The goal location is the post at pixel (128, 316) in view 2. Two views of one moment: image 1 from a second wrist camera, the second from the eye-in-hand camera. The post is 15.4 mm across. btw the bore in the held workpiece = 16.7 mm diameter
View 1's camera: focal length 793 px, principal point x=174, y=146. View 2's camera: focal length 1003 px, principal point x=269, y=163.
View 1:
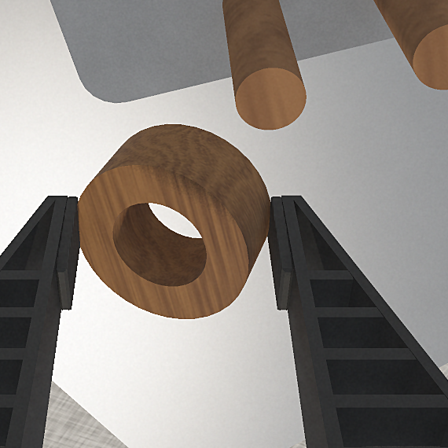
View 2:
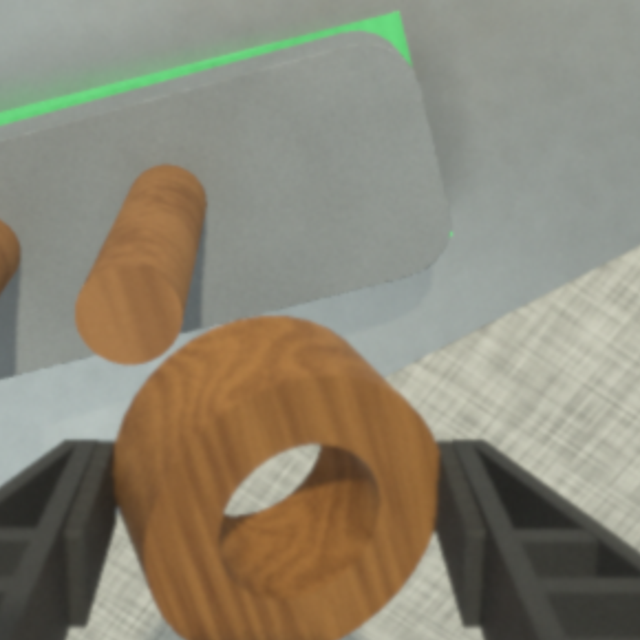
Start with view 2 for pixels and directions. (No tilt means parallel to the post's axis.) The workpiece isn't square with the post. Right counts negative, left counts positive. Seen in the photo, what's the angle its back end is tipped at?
-21°
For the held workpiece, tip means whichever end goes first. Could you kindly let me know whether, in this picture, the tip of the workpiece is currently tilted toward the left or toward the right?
The tip is tilted toward the left.
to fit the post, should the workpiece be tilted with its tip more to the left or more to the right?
right
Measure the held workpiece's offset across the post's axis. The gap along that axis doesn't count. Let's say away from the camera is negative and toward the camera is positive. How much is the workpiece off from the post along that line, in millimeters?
+4.2 mm
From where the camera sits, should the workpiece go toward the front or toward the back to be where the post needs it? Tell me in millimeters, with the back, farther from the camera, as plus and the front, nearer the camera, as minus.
+4.2 mm
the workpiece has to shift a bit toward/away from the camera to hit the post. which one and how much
away, 4.2 mm
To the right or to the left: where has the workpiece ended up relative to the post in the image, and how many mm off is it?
To the right, 17.9 mm
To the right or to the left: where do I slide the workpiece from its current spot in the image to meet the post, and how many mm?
To the left, 17.9 mm
